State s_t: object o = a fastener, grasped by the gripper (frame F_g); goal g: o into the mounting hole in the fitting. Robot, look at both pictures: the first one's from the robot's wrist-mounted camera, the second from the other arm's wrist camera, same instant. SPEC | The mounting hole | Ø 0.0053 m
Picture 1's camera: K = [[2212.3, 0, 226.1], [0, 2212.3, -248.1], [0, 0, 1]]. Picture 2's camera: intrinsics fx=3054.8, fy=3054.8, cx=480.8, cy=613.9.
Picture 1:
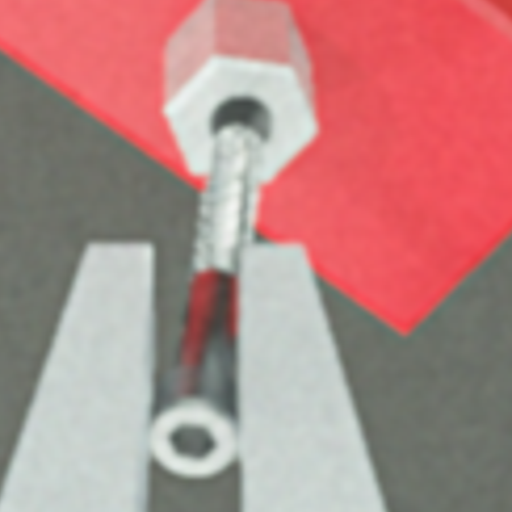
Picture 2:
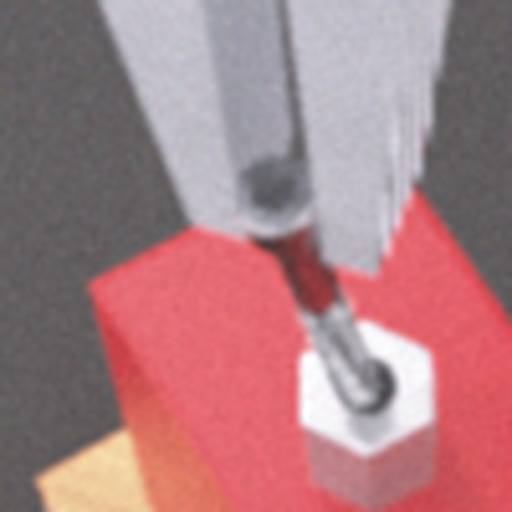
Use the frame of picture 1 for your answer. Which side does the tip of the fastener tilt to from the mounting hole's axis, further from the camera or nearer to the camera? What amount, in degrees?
nearer, 4.2°
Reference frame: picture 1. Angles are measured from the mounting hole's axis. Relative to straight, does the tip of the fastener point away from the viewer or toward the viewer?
toward
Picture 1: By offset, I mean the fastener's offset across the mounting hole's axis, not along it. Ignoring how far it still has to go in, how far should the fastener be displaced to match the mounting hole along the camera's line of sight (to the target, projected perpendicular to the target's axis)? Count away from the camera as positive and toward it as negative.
-1 mm
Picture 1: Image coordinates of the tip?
x=238, y=148
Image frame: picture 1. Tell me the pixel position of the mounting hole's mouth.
x=241, y=123
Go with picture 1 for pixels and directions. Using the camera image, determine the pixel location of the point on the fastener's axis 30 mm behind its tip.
x=196, y=418
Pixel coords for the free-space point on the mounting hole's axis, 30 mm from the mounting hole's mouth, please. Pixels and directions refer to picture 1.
x=252, y=359
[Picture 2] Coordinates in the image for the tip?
x=357, y=386
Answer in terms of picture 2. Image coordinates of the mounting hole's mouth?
x=366, y=385
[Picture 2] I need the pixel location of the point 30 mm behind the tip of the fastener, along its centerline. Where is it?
x=280, y=207
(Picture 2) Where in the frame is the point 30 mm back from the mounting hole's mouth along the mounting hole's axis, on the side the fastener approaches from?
x=348, y=191
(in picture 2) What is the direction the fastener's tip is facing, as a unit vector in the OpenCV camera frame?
[0.14, 0.35, 0.93]
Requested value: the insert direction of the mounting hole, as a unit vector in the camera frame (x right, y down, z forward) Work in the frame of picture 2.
[0.01, 0.38, 0.92]
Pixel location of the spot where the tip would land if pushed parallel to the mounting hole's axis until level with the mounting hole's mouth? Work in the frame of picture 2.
x=358, y=396
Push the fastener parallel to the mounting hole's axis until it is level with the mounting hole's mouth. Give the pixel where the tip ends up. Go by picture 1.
x=237, y=136
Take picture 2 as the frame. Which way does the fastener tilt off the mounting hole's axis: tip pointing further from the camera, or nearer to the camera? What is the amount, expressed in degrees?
further, 1.3°
